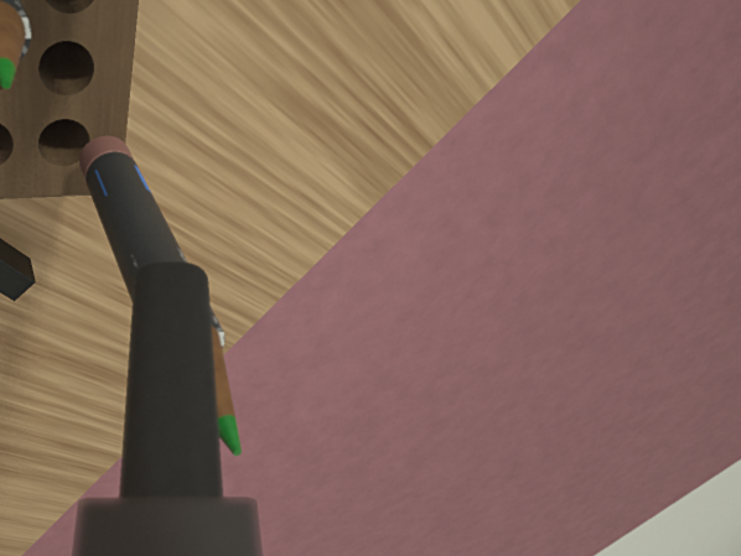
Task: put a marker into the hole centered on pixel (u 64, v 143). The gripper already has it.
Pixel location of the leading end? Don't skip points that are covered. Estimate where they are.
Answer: (104, 158)
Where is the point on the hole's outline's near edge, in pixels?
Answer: (54, 120)
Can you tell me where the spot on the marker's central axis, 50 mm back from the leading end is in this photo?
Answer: (146, 251)
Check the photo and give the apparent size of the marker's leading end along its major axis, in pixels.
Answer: 45 px
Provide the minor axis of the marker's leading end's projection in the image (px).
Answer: 39 px
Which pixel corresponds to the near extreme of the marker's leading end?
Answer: (96, 139)
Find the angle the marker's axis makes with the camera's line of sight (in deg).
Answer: 31°
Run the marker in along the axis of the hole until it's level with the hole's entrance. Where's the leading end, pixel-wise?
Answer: (96, 142)
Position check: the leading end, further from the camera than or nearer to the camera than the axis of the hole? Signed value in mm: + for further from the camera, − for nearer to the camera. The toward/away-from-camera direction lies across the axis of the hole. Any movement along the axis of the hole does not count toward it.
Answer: 4
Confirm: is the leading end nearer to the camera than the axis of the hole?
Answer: no
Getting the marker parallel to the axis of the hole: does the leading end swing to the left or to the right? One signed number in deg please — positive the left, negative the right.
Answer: 0
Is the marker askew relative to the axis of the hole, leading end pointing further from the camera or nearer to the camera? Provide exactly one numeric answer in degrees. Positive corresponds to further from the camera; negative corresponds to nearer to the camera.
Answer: 0
